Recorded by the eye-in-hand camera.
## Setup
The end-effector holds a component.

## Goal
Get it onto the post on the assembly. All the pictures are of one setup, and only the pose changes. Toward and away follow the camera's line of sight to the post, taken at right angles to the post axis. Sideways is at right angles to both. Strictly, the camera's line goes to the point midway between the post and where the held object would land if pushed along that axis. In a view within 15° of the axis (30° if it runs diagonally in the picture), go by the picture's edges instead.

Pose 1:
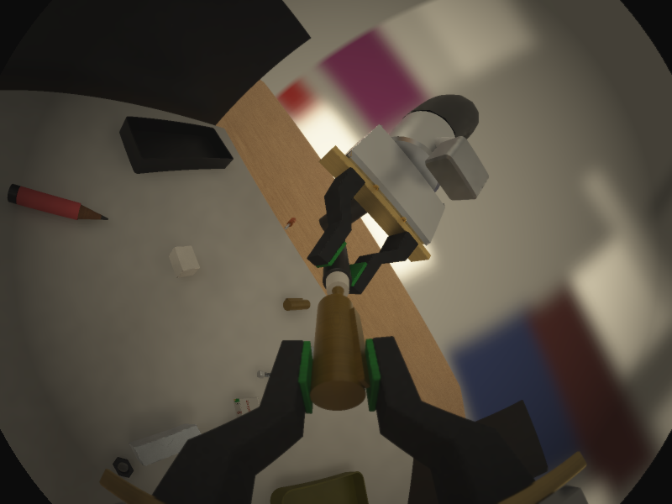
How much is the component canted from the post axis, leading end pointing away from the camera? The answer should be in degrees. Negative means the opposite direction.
3
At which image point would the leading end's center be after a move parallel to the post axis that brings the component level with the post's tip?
[335, 298]

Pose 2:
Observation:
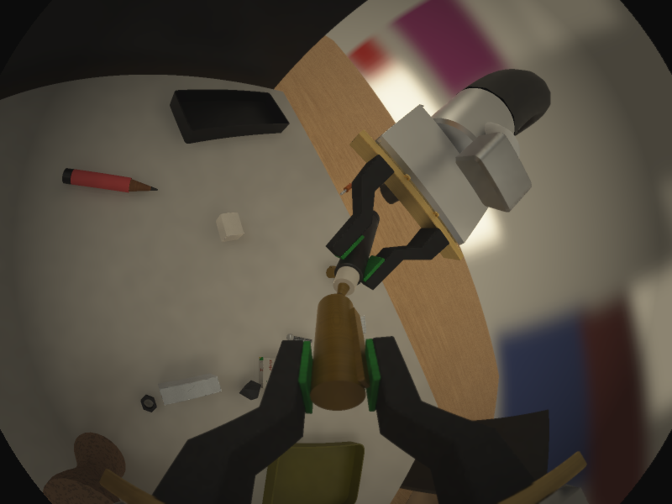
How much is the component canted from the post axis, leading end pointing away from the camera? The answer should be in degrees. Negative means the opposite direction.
17
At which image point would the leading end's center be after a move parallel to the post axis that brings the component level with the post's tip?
[341, 293]

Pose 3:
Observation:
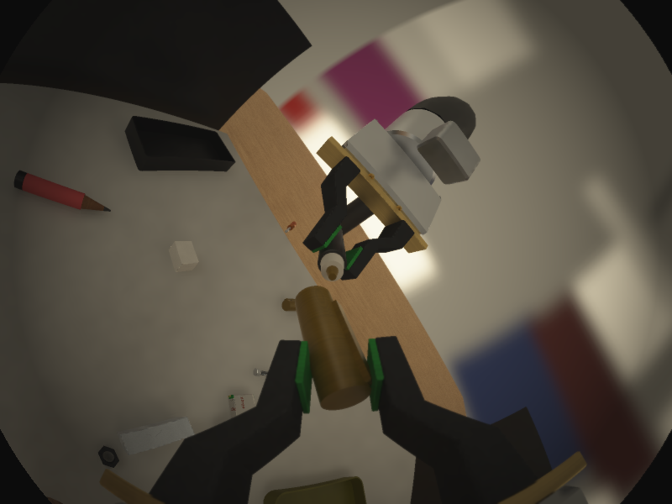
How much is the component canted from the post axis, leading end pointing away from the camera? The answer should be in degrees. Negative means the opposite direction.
-9
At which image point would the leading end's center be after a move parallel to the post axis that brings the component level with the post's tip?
[315, 285]

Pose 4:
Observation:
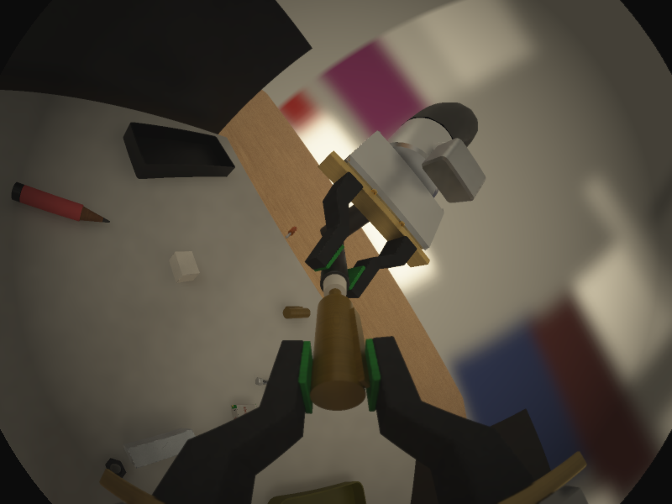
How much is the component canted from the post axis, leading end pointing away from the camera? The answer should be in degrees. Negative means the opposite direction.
0
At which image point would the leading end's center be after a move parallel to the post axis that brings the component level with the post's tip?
[335, 300]

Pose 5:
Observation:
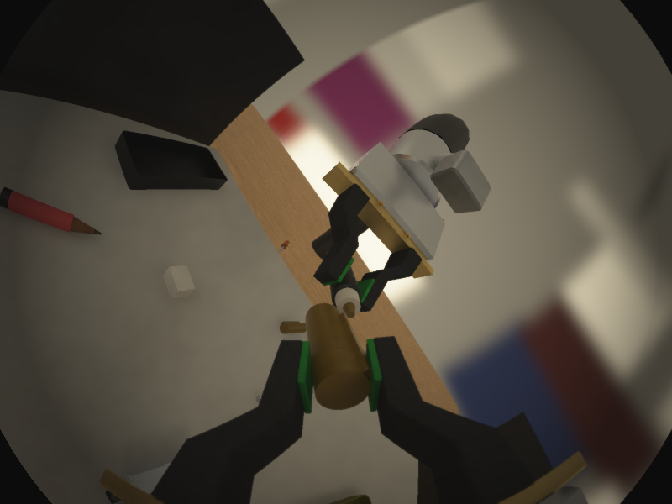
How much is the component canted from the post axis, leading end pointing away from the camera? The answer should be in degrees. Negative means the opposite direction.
5
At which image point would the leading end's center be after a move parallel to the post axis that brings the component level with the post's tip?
[322, 317]

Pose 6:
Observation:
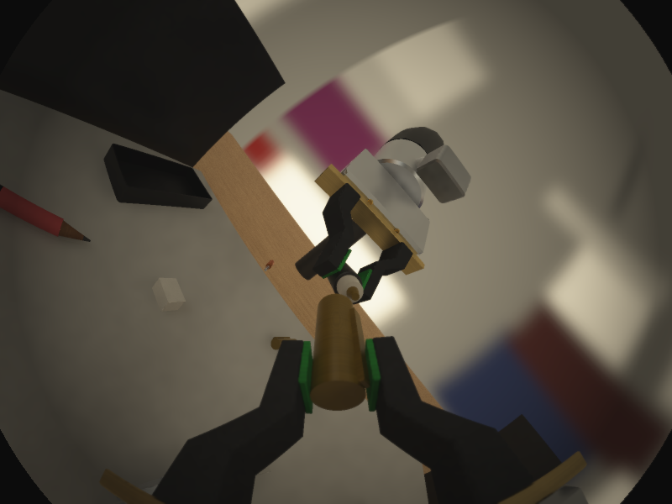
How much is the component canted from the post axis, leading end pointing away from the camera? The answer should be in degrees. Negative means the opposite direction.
-5
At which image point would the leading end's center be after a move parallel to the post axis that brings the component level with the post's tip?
[333, 305]
